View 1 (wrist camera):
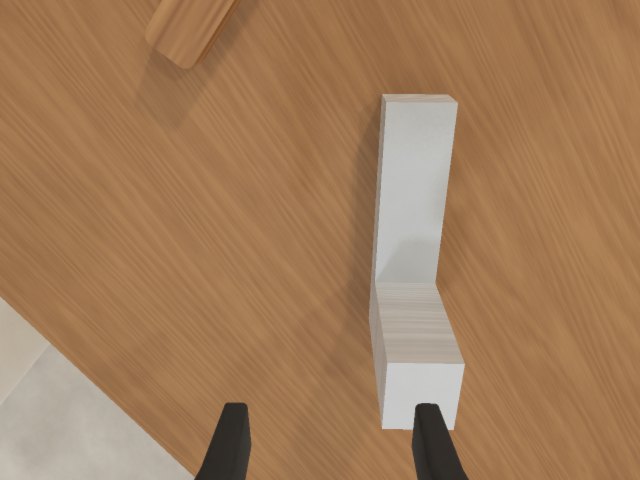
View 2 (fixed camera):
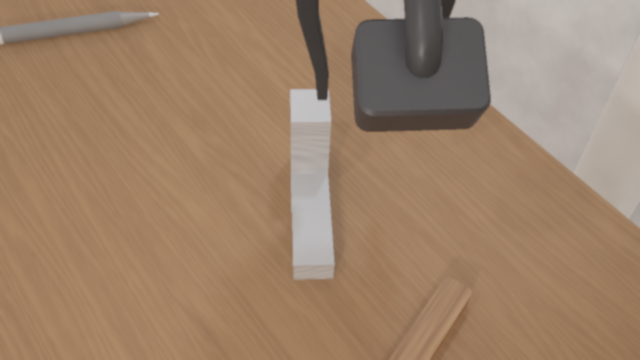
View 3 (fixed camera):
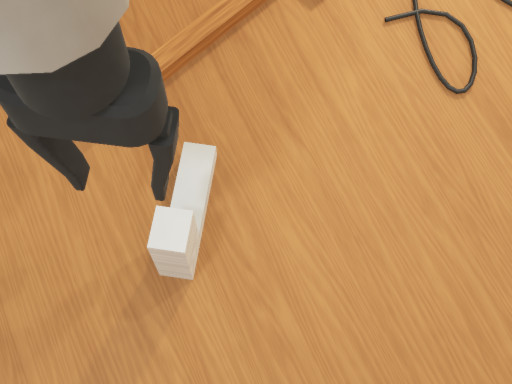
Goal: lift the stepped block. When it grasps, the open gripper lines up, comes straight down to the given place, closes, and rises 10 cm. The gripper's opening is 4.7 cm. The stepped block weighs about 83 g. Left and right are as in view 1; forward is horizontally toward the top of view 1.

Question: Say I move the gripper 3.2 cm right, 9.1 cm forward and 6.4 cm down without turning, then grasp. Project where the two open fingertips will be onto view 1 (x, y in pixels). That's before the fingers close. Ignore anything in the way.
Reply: (361, 65) and (508, 63)

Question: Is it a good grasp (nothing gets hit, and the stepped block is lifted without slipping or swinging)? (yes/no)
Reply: no

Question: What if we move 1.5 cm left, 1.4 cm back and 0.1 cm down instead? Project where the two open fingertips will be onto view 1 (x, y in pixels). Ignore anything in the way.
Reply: (204, 457) and (358, 458)
